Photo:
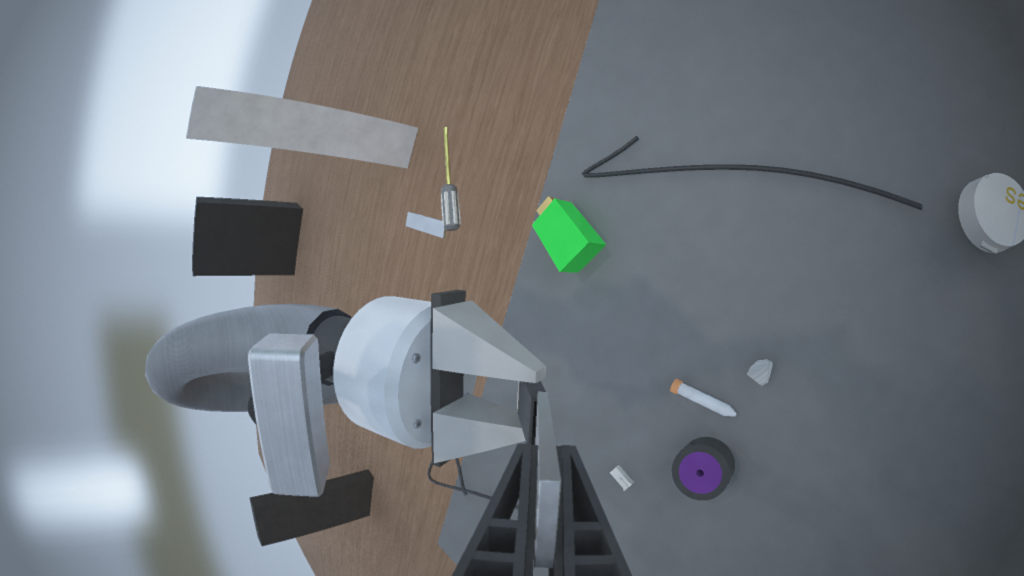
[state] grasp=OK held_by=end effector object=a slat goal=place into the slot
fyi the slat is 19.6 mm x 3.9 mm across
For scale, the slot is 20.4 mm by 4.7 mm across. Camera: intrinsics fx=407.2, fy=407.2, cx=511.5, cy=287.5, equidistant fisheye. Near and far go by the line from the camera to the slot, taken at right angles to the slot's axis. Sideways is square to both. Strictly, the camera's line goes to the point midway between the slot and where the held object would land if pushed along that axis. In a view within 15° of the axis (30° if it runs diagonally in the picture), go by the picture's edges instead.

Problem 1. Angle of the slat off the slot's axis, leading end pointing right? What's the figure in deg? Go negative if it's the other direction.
+5
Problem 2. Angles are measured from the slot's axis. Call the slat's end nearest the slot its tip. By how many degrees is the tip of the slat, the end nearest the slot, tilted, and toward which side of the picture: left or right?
5° to the right
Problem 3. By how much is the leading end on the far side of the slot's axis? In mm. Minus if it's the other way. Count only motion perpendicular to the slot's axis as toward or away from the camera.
-5
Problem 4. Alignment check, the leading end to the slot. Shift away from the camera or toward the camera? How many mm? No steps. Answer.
Away, 5 mm
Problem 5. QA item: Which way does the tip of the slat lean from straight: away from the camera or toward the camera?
The tip leans 14° away from the camera.
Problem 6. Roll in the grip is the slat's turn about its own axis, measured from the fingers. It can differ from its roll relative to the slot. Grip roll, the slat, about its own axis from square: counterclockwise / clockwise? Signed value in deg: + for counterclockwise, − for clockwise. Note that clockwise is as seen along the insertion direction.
0
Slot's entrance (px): (538, 423)
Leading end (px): (541, 415)
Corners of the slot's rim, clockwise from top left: (534, 401), (545, 401), (542, 445), (531, 445)
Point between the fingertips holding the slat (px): (544, 466)
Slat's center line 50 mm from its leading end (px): (543, 458)
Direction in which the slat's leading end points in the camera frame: [0.06, 0.07, 1.00]
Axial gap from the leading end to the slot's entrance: 4 mm
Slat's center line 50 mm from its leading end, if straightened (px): (571, 486)
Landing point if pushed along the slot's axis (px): (539, 411)
